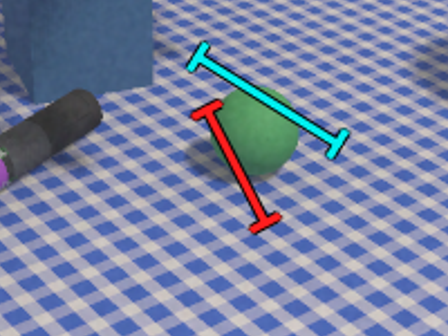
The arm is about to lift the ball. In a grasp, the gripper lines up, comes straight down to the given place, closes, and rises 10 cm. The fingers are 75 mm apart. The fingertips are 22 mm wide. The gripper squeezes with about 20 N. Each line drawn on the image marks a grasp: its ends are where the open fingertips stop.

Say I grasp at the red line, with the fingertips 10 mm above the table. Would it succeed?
Yes.
